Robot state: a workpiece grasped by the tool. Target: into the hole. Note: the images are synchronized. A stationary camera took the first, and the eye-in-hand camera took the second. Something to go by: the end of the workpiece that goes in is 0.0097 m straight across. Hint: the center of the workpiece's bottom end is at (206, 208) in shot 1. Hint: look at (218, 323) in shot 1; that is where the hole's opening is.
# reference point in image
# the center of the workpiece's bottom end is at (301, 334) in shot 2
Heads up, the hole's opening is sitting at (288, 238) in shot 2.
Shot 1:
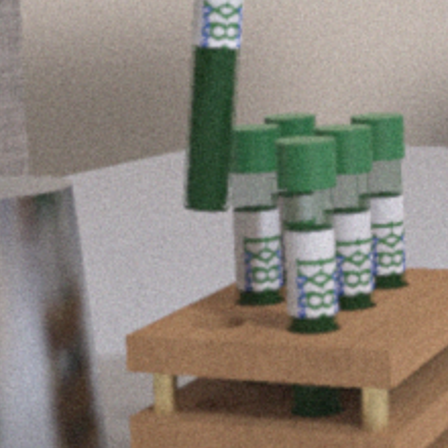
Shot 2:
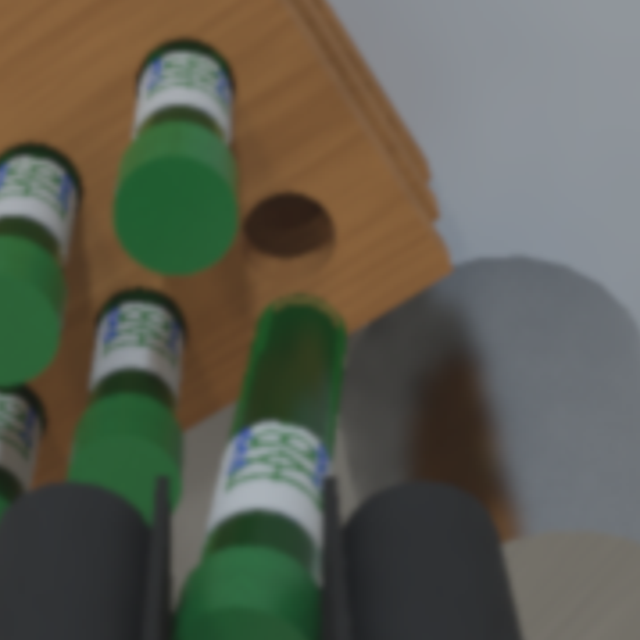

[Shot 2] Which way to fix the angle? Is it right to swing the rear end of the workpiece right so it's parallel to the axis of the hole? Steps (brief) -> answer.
Tip at (301, 334)
50 mm back along its center line: (259, 566)
If it were straight, that would be at (317, 595)
The difference has a component of 55.5 px left
At about 12.29 px/mm, that's 55.5 / 12.29 = 4.5 mm
Its rear end leans asin(4.5 / 50) = 5° that way, so its tip points right
Answer: Yes
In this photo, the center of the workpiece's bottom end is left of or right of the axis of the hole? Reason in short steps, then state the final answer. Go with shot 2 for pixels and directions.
Tip at (301, 334), hole at (288, 238)
Gap along the axis ≈ 23.1 mm
Pushed straight in, it lands at (296, 248)
Its miss has a component of 7.4 px right
Scale that way ≈ 8.79 px/mm
Offset = 7.4 / 8.79 = 0.8 mm
Answer: Right
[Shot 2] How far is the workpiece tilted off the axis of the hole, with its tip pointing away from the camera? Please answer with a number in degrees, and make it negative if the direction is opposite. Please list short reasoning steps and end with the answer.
If it were straight, the workpiece would be seen about 25° from end-on
It's seen about 22° from end-on
Its rear end leans 25 - 22 = 3° towards the camera, so its tip points away from the camera
Answer: +3
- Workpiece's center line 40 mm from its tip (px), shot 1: (218, 9)
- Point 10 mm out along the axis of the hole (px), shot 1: (216, 273)
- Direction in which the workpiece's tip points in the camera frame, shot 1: [-0.06, 1.00, 0.04]
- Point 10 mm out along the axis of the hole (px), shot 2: (290, 273)
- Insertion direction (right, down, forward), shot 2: [0.00, -0.57, 0.83]
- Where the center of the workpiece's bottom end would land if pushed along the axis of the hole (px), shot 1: (211, 323)
